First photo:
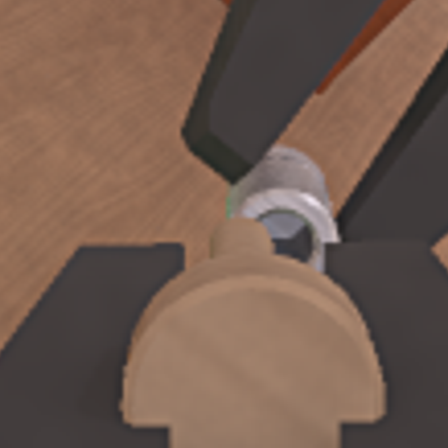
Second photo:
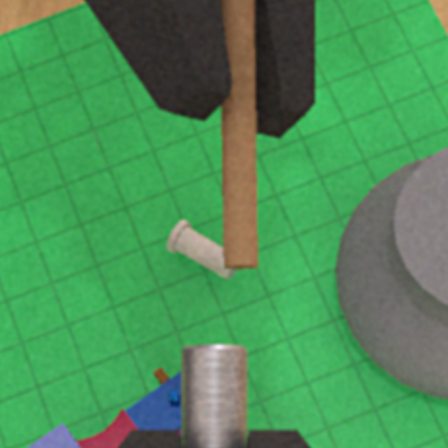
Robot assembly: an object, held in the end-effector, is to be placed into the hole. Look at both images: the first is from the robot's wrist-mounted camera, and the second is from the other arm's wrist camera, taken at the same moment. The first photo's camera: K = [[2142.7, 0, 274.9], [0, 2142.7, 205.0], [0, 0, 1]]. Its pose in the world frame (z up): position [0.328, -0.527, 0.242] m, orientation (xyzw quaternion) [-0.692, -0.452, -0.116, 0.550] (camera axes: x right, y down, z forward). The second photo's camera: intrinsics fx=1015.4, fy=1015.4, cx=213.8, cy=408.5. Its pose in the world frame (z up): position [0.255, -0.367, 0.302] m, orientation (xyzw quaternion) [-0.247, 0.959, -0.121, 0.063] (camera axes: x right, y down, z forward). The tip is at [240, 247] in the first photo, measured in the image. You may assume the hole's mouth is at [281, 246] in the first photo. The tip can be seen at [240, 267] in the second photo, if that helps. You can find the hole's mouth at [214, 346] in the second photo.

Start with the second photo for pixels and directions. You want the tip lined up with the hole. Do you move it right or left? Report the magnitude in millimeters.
3.2 mm left
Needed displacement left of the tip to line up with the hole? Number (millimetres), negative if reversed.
3.2
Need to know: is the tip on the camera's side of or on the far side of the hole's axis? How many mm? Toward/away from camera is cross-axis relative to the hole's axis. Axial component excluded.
0.5 mm to the far side
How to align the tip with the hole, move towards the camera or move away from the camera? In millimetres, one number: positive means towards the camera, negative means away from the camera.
0.5
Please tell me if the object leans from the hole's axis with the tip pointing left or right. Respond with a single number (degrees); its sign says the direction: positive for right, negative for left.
1
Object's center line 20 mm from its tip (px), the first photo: [245, 311]
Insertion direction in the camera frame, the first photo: [-0.01, -0.16, 0.99]
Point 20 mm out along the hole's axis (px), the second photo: [214, 180]
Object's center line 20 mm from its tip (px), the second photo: [238, 100]
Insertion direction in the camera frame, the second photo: [0.00, 1.00, 0.00]
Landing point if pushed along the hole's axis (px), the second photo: [240, 346]
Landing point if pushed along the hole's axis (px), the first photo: [241, 223]
